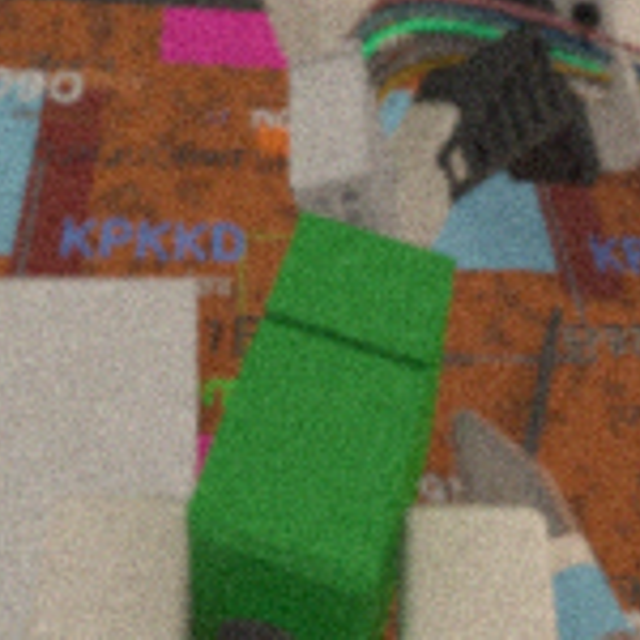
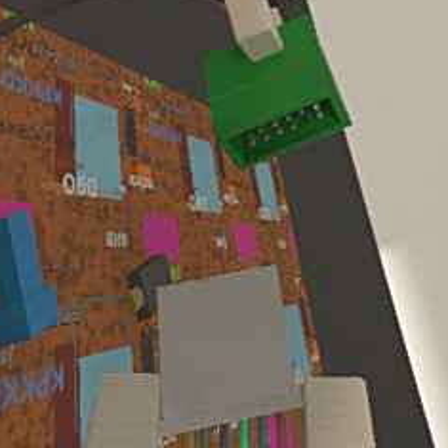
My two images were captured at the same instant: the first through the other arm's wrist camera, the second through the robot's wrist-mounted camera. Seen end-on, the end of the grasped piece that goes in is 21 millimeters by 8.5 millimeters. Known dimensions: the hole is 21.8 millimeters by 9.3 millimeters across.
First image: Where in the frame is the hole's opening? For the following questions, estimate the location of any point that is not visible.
(370,325)
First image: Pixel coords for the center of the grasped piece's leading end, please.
(350,250)
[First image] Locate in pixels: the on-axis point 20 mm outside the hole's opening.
(427,138)
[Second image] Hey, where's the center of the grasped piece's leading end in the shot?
(219,277)
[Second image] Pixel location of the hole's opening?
(285,131)
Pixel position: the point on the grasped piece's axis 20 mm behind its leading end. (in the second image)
(233,417)
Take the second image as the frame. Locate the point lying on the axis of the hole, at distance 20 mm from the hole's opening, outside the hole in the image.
(309,224)
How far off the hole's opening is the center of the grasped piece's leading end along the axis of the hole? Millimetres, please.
19.2 mm
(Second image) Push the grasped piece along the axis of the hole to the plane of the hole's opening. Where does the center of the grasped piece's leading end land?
(209,185)
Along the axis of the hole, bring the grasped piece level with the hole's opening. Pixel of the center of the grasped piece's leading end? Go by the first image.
(290,428)
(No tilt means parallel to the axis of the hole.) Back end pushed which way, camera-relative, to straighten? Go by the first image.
Toward the camera.
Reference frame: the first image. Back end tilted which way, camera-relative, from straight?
Away from the camera.
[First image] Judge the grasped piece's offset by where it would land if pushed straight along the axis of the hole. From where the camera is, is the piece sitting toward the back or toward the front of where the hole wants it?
back
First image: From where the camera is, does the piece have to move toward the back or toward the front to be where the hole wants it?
front
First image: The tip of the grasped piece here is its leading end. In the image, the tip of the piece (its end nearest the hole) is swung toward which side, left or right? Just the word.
right
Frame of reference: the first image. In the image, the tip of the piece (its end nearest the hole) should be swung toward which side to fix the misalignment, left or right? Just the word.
left
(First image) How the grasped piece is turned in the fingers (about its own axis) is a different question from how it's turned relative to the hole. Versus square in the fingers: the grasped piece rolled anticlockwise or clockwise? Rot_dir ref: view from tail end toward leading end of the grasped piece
anticlockwise
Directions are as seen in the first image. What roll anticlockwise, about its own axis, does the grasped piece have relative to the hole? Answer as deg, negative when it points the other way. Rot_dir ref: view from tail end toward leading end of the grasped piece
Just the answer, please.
-16.5
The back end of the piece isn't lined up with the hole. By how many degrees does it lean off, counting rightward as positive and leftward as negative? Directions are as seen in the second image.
-1.9°
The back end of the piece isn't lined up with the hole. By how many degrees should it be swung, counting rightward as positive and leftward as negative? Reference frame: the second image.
+1.9°
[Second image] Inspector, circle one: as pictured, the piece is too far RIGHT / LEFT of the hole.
Left
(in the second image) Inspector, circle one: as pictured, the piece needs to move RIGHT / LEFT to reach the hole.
Right
